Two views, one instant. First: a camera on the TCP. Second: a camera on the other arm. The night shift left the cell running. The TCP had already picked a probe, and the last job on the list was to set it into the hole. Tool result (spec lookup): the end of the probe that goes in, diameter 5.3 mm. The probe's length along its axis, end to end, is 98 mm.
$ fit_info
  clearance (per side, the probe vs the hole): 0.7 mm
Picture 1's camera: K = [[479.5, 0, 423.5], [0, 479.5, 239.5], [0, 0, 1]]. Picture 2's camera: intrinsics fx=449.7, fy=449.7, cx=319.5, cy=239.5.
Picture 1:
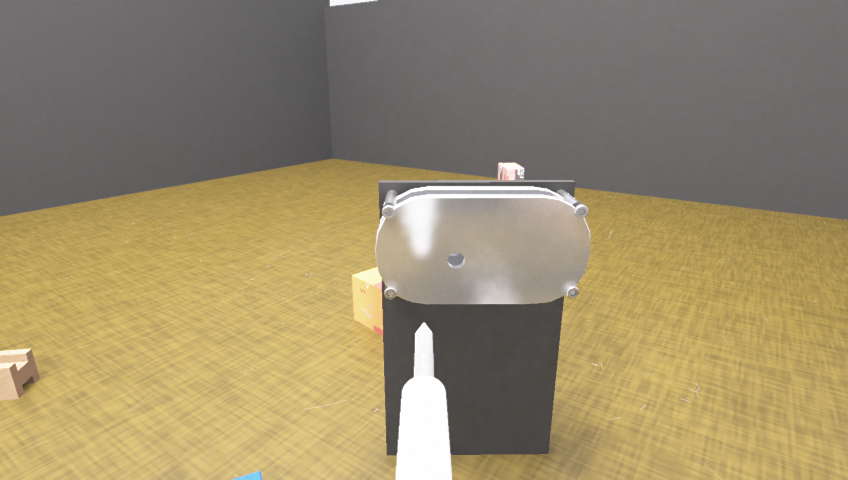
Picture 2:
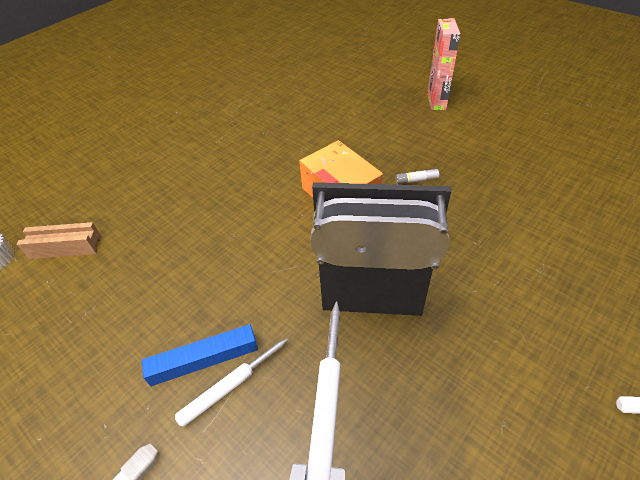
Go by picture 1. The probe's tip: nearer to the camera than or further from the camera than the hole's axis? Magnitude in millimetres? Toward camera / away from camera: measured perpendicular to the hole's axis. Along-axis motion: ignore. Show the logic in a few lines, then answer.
Picture 1: tip at (423, 323), hole at (456, 260)
Picture 2: tip at (336, 301), hole at (361, 248)
Let g be the gap along the axis, d the offset away from picture 1's camera, and s the offset to the right in picture 1
s ≈ -13.5 mm
In picture 1 it looks 17.6 mm out along the axis: 0.36 g + 0.93 d + 0.1 s = 17.6
In picture 2 it looks 30.9 mm out along the axis: 0.77 g + 0.63 d - 0.08 s = 30.9
Solving: g = 32.3 mm, d = 7.9 mm
Answer: 7.9 mm further
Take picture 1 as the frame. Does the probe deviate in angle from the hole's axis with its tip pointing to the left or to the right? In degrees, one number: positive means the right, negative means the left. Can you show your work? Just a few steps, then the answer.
Tip at (423, 323)
50 mm back along its center line: (423, 425)
If it were straight, that would be at (426, 431)
The difference has a component of 1.8 px to the left
At about 4.52 px/mm, that's 1.8 / 4.52 = 0.4 mm
Its tail end leans asin(0.4 / 50) = 0° that way
Answer: 0
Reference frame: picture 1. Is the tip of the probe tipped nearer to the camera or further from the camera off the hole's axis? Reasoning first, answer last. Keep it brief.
If it were straight, the probe would be seen about 28° from end-on
It's seen about 26° from end-on
Its tail end leans 28 - 26 = 2° nearer to the camera, so its tip points further from the camera
Answer: Further
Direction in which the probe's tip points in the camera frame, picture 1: [0.00, -0.28, 0.96]
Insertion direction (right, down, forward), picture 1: [-0.01, -0.31, 0.95]
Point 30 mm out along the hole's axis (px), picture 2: (359, 290)
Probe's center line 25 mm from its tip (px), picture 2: (332, 340)
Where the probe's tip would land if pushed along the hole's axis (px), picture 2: (340, 257)
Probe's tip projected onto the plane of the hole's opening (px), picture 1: (423, 283)
